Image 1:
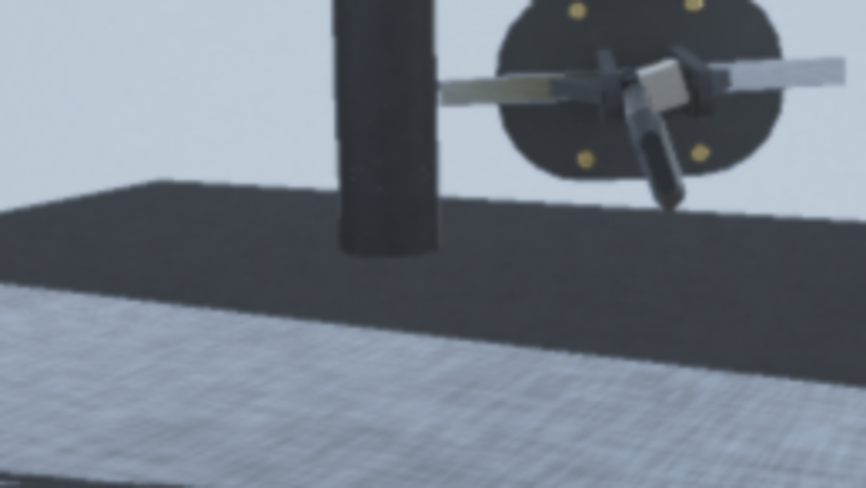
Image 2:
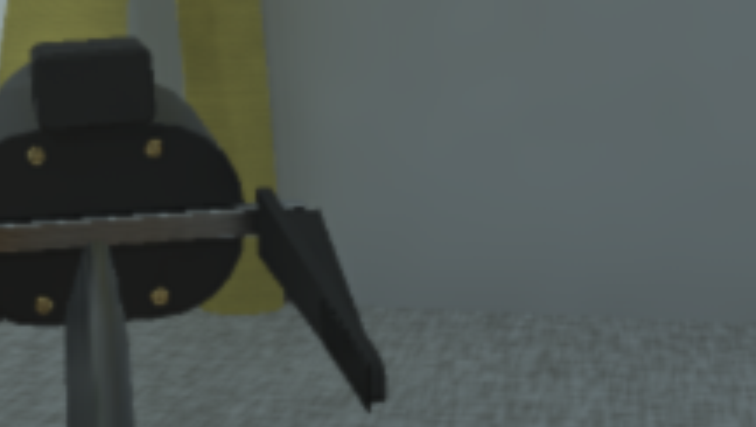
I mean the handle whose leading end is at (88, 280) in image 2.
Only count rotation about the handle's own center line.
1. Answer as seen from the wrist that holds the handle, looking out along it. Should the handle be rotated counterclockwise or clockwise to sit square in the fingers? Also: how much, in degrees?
16.2° counterclockwise
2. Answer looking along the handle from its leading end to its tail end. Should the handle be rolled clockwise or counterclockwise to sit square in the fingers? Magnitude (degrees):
16.2° clockwise
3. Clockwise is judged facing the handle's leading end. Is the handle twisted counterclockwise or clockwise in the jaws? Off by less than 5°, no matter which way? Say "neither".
counterclockwise
